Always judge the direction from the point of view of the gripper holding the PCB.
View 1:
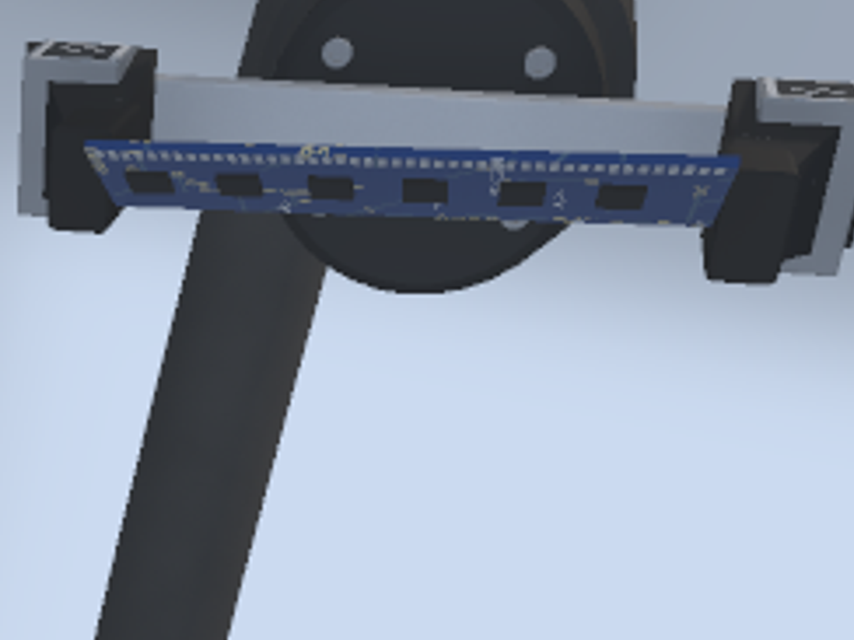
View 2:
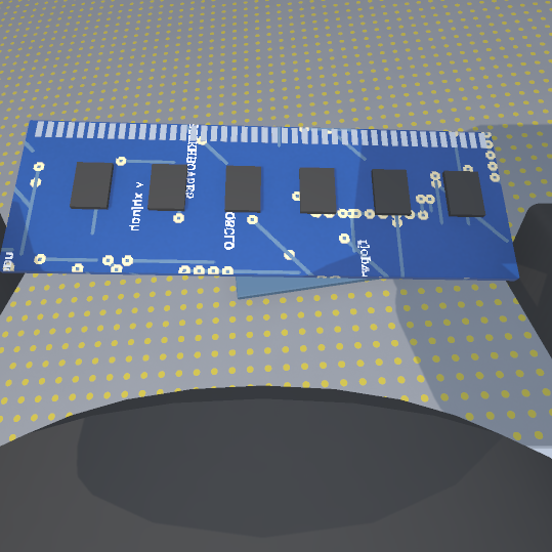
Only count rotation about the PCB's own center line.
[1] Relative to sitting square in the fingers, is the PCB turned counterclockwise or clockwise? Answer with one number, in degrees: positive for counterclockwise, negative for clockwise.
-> -2.1
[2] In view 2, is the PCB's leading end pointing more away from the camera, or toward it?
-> away
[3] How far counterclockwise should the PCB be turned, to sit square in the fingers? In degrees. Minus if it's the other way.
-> 2.1
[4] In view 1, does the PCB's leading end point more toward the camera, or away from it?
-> toward
